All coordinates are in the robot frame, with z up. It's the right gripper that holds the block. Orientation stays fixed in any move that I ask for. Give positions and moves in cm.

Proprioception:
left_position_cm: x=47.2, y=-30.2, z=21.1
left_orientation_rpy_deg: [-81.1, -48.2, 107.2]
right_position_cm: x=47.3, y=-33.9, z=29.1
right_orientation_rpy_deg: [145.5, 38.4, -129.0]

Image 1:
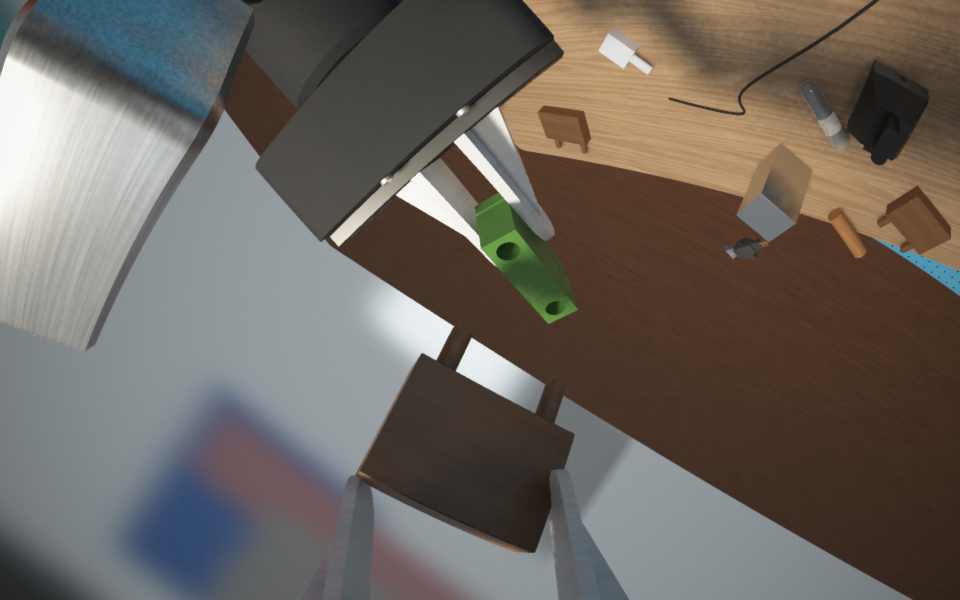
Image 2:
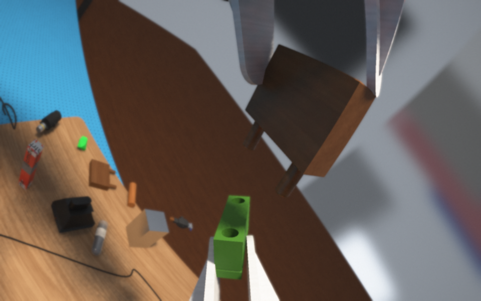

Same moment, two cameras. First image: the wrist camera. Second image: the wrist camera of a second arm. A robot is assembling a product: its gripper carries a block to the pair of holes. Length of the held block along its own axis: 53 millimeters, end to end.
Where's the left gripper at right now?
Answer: x=47.2, y=-30.2, z=21.1

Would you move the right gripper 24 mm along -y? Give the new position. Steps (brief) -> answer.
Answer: Now at x=47.3, y=-33.9, z=29.1
Move by x=0.0, y=-2.4, z=0.0
x: 47.3 + 0.0 = 47.3
y: -33.9 - 2.4 = -36.3
z: 29.1 + 0.0 = 29.1
Answer: x=47.3, y=-36.3, z=29.1
